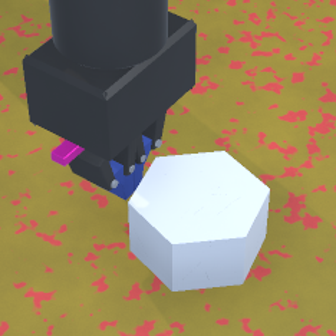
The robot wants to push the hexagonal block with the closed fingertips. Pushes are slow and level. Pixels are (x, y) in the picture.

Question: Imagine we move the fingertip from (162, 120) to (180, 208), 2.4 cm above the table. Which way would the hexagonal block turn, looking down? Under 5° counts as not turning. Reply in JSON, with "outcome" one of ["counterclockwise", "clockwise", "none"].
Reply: {"outcome": "counterclockwise"}

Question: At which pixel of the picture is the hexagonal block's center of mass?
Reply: (198, 220)

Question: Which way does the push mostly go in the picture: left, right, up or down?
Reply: down
